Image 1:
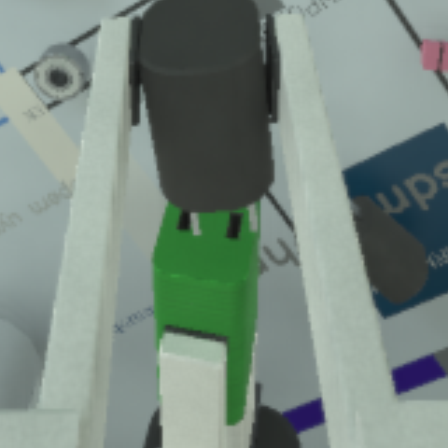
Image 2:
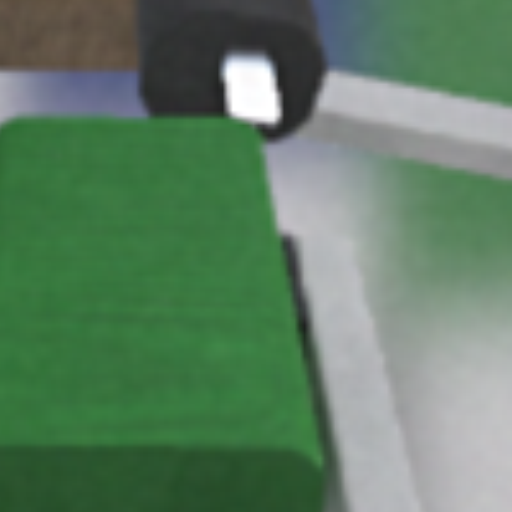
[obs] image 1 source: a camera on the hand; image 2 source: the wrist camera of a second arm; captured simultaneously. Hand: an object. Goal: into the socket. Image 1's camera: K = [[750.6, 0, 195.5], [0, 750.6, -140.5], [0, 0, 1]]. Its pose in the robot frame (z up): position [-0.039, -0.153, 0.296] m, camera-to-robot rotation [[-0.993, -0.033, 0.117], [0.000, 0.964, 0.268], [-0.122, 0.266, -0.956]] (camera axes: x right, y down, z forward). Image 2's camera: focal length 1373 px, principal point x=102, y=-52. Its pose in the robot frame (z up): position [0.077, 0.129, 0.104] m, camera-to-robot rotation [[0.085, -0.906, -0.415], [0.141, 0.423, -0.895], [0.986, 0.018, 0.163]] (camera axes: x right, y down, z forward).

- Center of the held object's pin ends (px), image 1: x=225, y=222
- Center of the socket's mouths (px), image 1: x=210, y=221
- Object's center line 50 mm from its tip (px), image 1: x=199, y=37
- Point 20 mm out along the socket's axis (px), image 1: x=209, y=162
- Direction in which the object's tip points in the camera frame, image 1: [0.12, 0.92, 0.38]
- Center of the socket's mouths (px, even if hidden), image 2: x=129, y=198
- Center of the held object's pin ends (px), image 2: x=243, y=156
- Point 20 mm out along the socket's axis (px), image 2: x=128, y=116
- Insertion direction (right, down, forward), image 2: [-0.01, 0.41, -0.91]
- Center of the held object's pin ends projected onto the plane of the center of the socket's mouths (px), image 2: x=257, y=243
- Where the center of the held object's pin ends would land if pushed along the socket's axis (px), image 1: x=225, y=283

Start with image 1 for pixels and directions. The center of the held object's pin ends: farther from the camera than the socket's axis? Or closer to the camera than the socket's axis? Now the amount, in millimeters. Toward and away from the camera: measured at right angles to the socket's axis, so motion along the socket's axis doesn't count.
Closer, 17.3 mm

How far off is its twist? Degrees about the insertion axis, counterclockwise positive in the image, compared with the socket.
+11

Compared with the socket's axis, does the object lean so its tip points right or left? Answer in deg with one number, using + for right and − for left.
6

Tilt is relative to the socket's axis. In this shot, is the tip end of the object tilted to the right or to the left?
It's tilted to the right.

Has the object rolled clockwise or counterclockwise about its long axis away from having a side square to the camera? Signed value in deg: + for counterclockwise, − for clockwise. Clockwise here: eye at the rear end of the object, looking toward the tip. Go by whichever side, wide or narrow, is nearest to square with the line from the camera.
-5

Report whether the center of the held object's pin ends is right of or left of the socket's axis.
Right

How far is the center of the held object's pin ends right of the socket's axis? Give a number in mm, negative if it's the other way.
3.7
